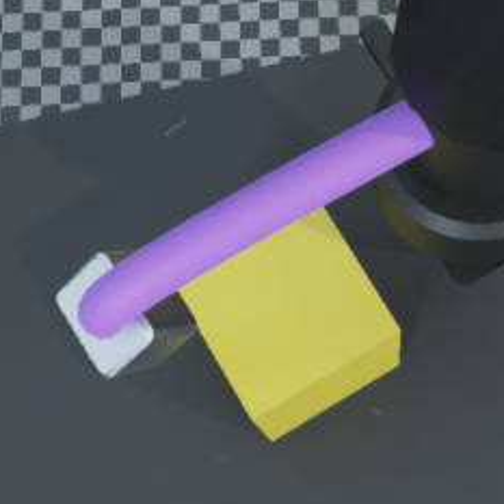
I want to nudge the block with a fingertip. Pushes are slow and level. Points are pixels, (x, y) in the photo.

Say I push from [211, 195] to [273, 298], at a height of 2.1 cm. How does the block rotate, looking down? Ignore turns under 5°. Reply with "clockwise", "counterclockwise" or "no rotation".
no rotation
